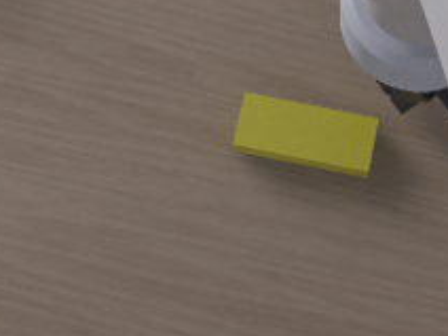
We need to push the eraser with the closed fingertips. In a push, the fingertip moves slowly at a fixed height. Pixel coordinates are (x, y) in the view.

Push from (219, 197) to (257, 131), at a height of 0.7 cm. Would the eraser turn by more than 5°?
Yes
